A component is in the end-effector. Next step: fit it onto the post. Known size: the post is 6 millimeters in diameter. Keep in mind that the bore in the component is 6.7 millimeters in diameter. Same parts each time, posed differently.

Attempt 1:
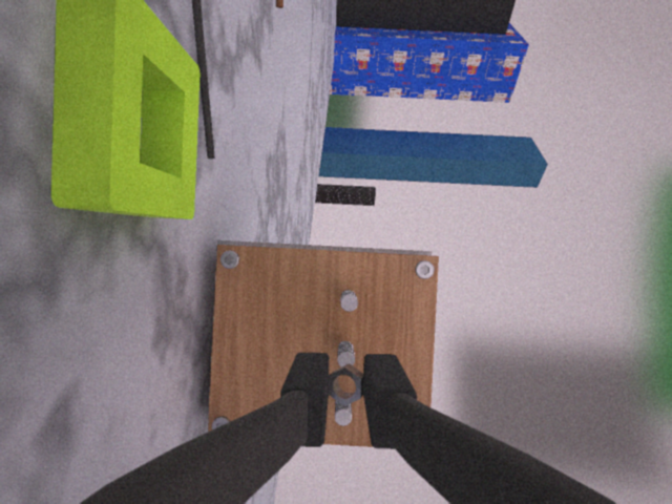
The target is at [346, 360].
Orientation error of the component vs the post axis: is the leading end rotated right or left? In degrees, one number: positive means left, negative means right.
-16.6
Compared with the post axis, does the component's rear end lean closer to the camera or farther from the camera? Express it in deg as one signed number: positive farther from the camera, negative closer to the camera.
-1.4
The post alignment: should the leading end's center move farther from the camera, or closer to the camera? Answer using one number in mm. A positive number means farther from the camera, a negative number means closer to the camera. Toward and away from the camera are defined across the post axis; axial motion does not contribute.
-1.9
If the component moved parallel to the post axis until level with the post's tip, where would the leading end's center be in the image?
[348, 365]

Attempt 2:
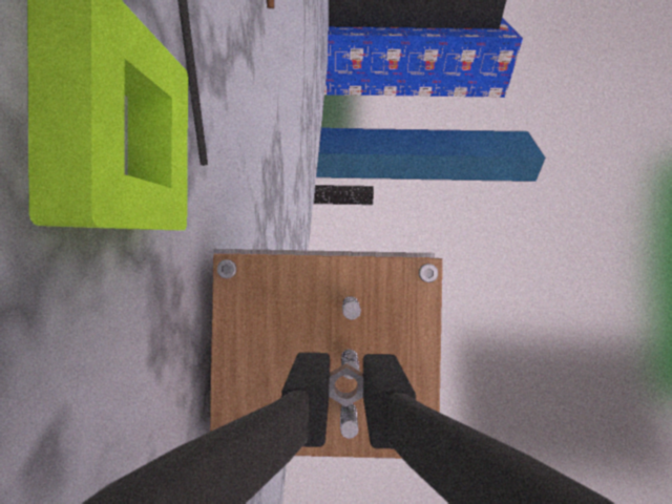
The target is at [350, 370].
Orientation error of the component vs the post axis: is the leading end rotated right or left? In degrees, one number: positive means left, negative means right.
0.0
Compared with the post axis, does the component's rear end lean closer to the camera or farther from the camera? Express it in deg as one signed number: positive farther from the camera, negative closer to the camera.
0.0
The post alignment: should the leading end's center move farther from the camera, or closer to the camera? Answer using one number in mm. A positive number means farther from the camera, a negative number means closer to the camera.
+0.2
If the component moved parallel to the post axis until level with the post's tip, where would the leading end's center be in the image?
[345, 370]

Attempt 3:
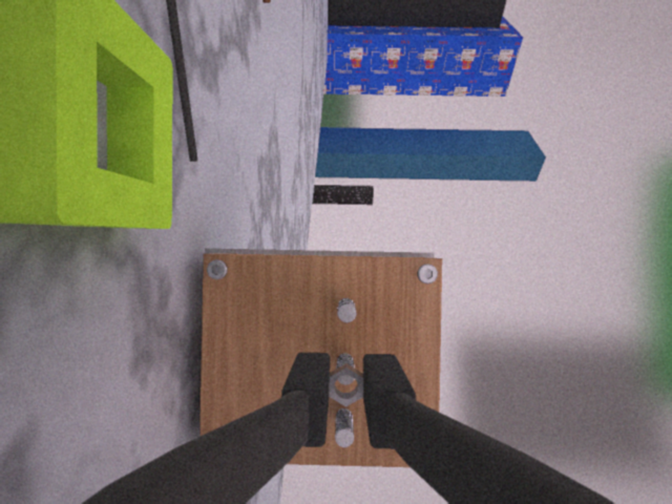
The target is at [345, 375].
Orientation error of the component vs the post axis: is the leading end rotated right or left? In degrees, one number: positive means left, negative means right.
0.0
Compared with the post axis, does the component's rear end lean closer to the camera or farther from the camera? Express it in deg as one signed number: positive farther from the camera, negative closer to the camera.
0.0
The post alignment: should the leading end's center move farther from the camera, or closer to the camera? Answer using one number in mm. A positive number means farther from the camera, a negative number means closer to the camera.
0.0
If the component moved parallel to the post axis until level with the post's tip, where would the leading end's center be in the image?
[345, 375]

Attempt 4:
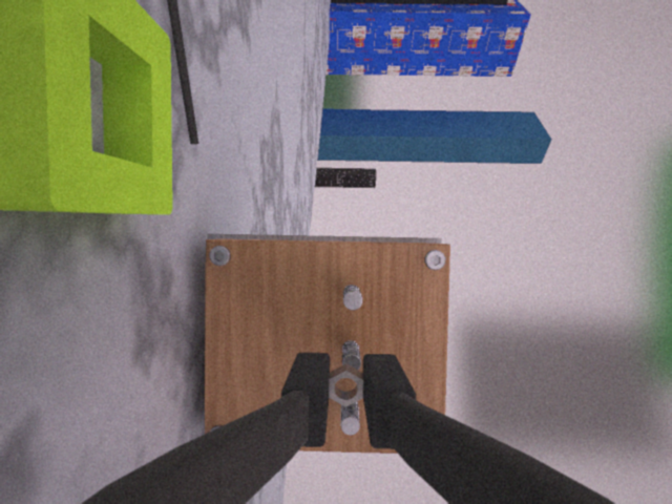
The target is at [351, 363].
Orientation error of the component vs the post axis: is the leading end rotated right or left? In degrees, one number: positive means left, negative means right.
-1.1
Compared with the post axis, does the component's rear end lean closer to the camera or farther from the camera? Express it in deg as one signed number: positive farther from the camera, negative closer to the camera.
+6.2
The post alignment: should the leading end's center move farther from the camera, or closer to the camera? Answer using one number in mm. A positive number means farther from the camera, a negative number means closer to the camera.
-3.9
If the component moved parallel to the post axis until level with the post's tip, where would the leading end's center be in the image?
[346, 376]

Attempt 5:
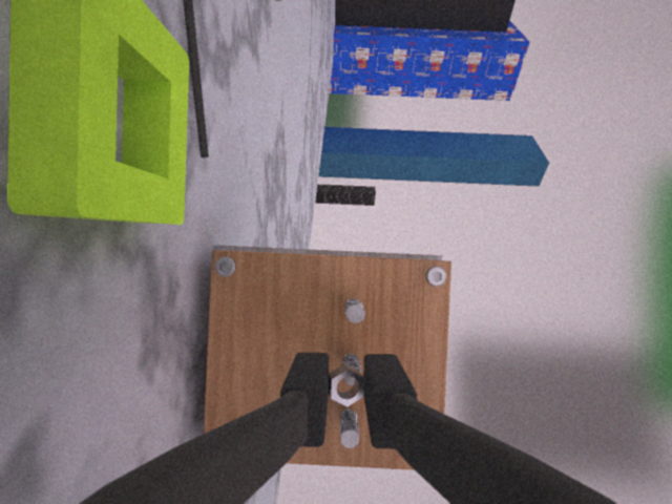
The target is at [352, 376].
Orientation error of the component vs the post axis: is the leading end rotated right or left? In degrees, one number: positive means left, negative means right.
+12.9
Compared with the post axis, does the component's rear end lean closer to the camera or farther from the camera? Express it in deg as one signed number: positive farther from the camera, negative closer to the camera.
+5.6
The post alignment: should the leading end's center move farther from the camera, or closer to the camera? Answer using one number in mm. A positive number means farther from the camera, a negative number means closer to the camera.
+0.4
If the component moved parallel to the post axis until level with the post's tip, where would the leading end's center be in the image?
[343, 376]

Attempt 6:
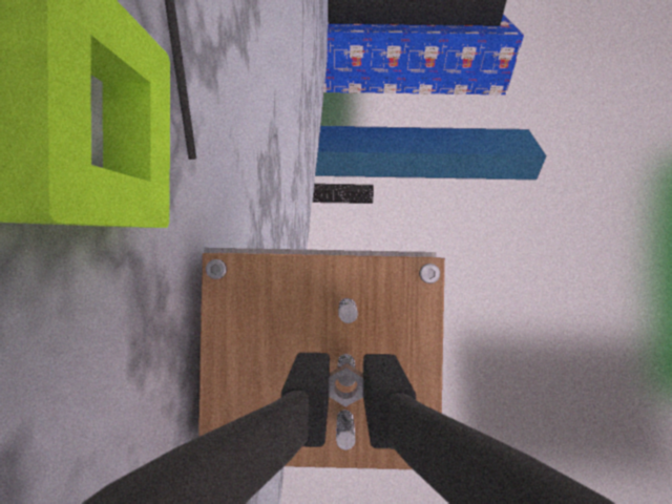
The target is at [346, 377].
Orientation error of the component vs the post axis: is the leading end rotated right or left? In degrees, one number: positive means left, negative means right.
-2.0
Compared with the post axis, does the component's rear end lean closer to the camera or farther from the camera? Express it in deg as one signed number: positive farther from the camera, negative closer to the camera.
0.0
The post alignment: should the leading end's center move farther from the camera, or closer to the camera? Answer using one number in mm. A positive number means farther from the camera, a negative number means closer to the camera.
-0.2
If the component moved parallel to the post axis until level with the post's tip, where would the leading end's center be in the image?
[346, 377]

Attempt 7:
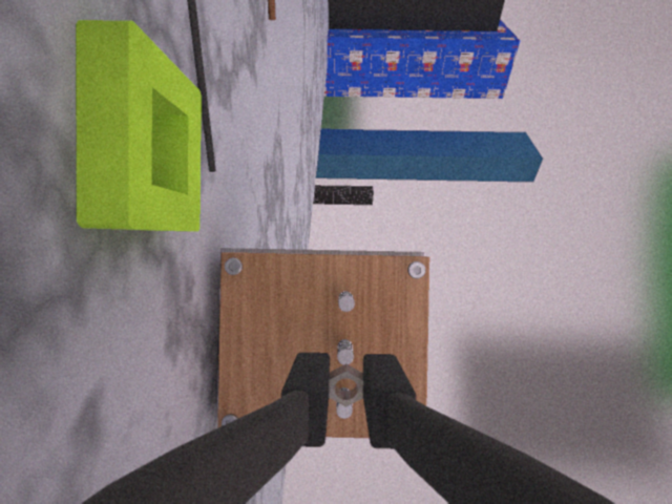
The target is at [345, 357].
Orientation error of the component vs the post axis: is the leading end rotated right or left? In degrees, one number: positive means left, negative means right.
-1.0
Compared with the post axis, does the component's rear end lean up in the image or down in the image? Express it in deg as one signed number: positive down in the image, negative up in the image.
+10.4
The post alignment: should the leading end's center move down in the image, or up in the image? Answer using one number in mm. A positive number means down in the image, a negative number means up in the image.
-0.2
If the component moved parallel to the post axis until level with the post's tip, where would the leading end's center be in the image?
[345, 357]

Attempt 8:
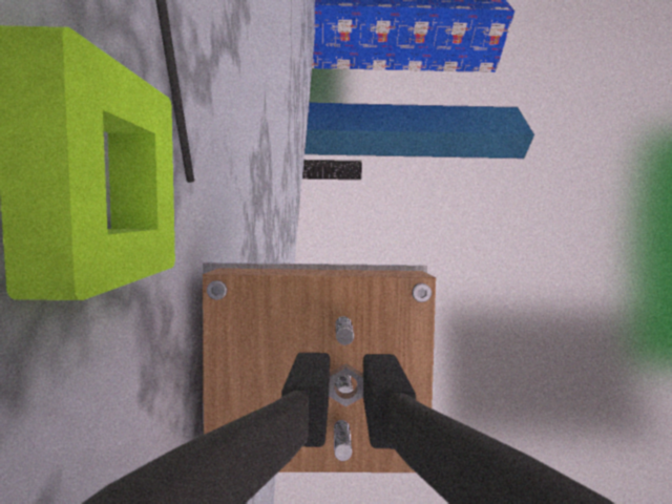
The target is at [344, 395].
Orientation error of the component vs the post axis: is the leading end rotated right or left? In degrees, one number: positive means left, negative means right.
-1.3
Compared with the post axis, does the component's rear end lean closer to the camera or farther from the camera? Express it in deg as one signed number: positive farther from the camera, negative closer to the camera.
-3.8
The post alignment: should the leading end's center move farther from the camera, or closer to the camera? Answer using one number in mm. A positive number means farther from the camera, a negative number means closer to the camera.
+8.9
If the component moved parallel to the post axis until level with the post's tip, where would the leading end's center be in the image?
[344, 368]
